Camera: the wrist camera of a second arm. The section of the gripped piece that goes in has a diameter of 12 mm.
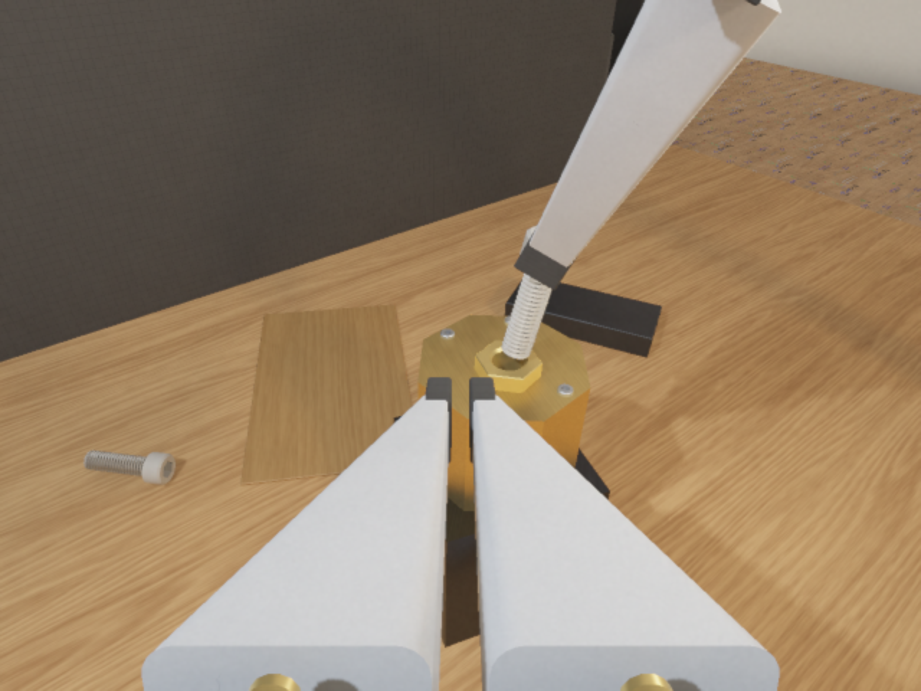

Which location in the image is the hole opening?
(508, 358)
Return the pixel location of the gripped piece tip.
(515, 351)
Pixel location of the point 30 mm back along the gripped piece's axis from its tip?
(536, 285)
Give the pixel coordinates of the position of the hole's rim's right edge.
(524, 360)
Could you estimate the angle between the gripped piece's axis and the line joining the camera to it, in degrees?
58°
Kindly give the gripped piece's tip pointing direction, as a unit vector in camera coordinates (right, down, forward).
[-0.22, 0.82, 0.54]
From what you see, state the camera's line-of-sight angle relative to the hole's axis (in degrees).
52°
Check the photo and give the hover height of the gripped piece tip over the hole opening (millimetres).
3.0 mm
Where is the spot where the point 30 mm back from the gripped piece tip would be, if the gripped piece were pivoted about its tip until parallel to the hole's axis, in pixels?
(521, 286)
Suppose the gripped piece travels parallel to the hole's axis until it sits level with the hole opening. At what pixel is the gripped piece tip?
(514, 357)
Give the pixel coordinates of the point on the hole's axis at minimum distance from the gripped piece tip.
(509, 352)
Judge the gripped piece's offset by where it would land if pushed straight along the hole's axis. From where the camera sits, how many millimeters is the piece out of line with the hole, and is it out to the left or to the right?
2.4 mm, to the right
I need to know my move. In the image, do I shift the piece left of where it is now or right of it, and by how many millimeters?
Left of it, 2.4 mm
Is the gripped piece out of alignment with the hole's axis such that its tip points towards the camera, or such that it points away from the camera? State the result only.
towards
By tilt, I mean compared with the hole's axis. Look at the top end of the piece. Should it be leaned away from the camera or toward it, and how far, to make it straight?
Toward the camera, 5 degrees
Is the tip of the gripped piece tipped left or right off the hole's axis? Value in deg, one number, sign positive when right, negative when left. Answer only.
-11
